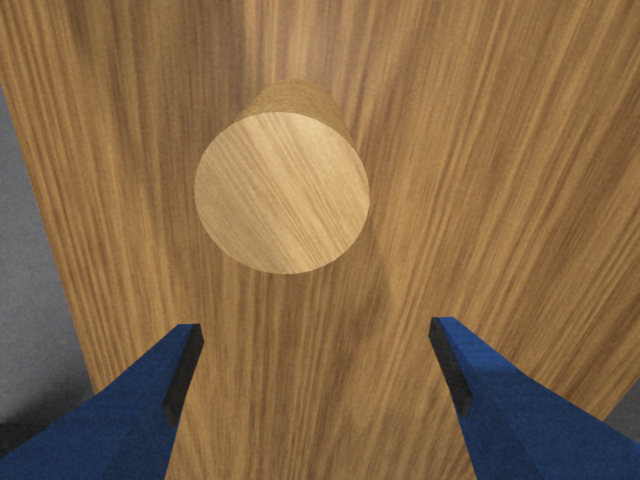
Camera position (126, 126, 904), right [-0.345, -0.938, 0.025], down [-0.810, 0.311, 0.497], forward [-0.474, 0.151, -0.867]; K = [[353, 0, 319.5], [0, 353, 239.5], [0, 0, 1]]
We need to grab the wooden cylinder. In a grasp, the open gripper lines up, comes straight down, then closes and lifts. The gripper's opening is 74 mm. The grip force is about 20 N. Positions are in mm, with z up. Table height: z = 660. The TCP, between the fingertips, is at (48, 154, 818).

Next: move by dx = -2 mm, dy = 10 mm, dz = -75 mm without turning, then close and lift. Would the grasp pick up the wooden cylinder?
No.

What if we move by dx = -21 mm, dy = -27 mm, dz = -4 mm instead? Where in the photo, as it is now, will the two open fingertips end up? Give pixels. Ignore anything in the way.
(303, 344) and (510, 338)

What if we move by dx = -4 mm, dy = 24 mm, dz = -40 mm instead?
(182, 288) and (350, 284)
